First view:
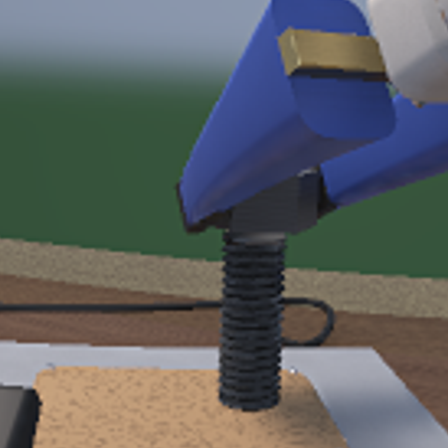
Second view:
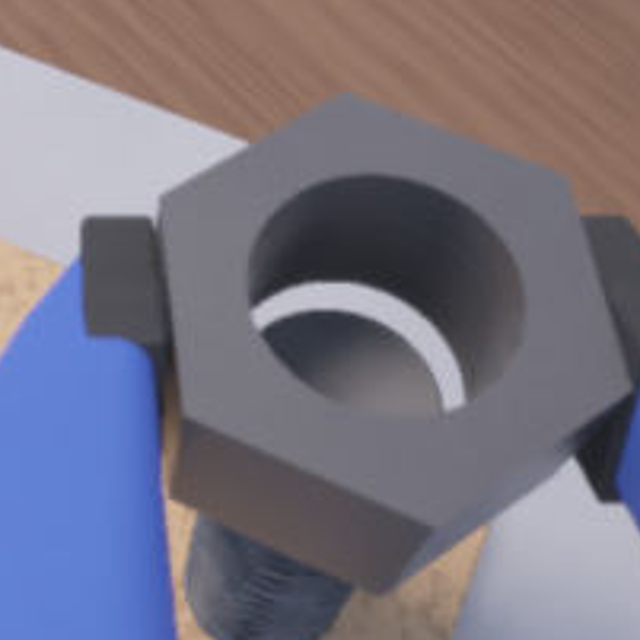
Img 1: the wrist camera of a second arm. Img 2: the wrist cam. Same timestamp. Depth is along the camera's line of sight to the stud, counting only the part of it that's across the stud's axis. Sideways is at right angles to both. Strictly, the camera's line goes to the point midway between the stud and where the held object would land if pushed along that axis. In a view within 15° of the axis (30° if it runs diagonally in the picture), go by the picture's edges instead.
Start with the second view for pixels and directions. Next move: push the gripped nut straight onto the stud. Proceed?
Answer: Yes. It's lined up and straight, so guide it straight on.

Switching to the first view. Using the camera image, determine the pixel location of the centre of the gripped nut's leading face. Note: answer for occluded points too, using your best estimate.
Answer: (255, 223)

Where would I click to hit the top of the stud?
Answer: (255, 234)

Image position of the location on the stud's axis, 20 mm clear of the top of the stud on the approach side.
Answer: (257, 179)

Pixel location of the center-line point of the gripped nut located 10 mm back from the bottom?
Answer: (257, 196)

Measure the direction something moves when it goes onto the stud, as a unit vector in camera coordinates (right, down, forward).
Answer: [-0.05, 1.00, 0.03]

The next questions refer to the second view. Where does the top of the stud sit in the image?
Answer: (335, 399)

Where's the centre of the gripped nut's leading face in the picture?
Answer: (342, 386)

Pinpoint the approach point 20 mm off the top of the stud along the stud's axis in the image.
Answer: (374, 307)

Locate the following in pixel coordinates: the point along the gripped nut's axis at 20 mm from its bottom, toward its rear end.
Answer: (384, 290)

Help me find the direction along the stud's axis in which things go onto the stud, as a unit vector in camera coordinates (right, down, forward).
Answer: [0.00, 0.50, 0.87]

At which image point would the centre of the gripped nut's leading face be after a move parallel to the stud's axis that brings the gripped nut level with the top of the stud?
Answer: (336, 402)

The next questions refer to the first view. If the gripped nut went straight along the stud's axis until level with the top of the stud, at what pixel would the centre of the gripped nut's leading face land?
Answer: (255, 234)
